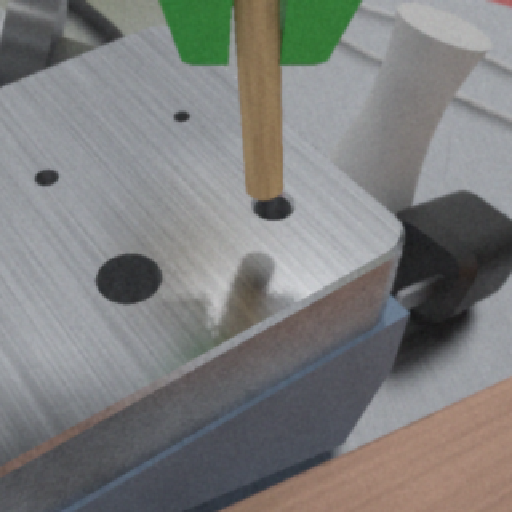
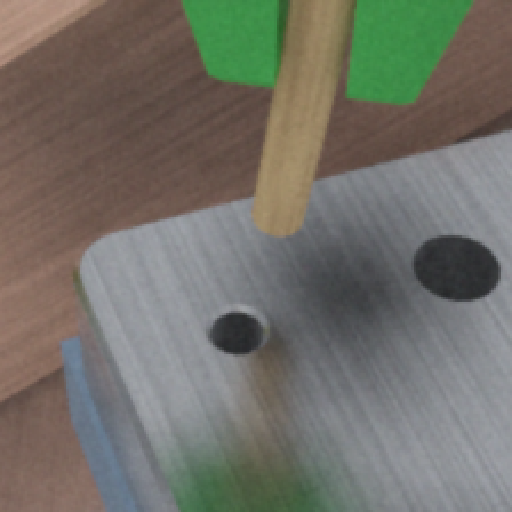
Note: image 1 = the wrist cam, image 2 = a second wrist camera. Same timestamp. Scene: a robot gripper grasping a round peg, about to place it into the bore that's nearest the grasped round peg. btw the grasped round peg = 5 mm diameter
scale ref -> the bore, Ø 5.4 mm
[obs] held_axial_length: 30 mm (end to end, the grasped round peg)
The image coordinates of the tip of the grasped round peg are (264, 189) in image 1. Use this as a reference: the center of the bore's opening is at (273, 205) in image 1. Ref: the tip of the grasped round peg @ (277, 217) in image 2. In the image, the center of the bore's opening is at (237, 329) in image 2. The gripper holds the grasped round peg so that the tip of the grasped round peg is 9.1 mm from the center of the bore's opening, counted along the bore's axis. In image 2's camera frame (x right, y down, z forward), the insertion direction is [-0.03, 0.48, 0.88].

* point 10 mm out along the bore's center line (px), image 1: (277, 150)
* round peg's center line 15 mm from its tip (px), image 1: (260, 86)
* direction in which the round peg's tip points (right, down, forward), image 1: [0.12, 0.61, 0.79]
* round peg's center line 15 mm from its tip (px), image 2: (303, 97)
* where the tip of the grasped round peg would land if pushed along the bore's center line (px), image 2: (270, 283)
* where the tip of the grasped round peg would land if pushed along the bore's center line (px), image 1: (261, 238)
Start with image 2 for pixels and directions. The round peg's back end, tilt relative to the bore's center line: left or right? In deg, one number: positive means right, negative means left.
4
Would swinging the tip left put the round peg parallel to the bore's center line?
no
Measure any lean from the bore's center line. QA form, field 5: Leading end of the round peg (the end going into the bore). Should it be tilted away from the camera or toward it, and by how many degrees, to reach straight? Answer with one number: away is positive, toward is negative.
-5°
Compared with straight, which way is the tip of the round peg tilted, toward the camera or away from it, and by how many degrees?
Away from the camera, 5°
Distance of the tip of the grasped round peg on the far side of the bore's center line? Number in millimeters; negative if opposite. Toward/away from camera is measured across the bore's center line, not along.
6.3
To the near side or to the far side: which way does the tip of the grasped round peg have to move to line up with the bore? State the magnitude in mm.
6.3 mm to the near side
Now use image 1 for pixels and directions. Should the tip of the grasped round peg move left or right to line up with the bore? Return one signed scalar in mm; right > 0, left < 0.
1.3
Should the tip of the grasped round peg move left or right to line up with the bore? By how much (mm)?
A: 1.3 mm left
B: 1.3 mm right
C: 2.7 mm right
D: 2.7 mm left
B
